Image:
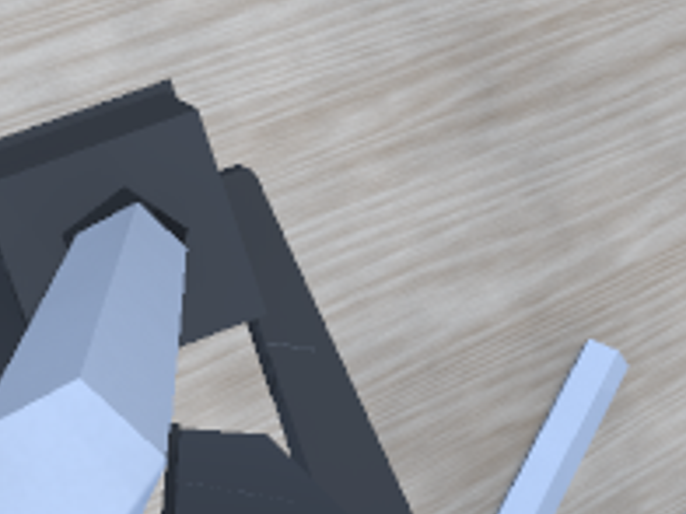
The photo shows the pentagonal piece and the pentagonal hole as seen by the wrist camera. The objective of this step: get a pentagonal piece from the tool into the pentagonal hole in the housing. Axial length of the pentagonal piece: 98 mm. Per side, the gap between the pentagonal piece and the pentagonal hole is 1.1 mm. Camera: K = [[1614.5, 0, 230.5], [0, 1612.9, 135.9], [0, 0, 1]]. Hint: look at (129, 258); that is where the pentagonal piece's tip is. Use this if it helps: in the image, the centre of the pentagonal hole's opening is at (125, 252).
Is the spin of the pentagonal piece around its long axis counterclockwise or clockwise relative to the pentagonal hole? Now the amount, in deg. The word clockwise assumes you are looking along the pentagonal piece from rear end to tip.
clockwise, 8°
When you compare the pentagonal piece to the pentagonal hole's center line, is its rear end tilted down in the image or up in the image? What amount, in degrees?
up, 1°
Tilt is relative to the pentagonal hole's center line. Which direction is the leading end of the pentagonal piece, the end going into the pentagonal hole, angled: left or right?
right
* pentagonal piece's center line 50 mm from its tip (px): (106, 339)
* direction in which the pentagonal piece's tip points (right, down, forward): [-0.01, -0.09, 1.00]
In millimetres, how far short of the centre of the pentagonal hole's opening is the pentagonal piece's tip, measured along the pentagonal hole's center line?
Unclear when looking along the axis: probably 0 to 12 mm. A side view would help.
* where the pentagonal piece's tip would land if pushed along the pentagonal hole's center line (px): (127, 255)
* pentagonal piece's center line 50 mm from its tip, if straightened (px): (187, 343)
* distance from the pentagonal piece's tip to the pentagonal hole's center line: 1 mm
